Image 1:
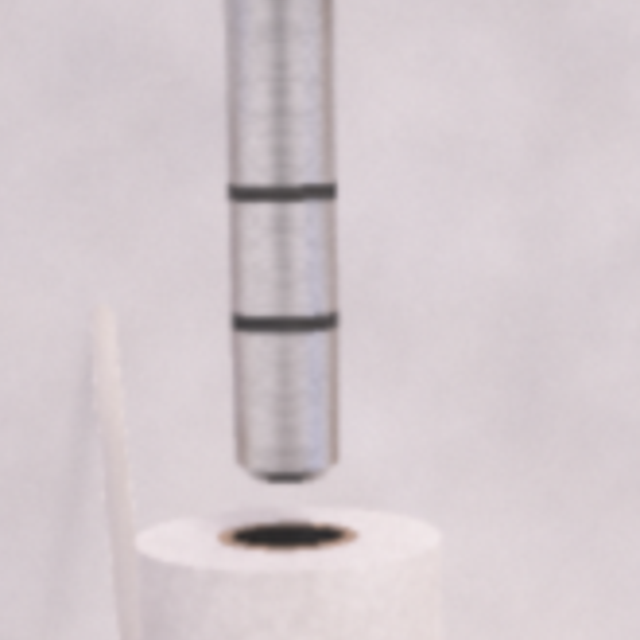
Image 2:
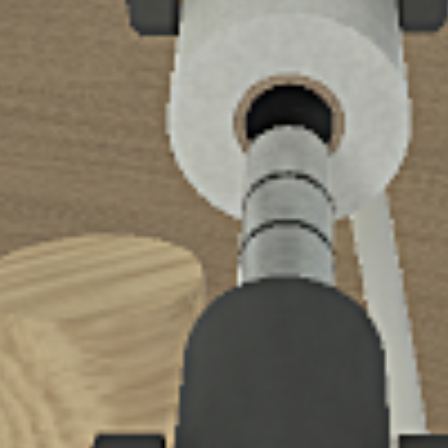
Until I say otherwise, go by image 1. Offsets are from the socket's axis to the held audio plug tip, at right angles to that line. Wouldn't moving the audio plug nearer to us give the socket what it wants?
Yes

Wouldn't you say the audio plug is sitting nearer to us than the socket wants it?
No

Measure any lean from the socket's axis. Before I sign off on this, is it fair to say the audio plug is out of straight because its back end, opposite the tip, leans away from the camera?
No
